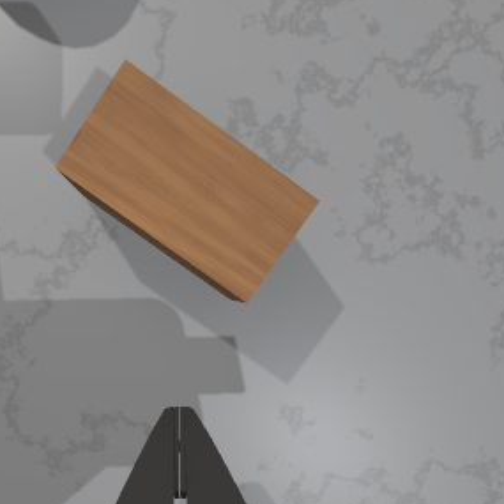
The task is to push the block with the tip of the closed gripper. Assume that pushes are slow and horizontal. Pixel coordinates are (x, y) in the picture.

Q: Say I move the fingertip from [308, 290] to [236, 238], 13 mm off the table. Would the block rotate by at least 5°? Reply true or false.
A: false
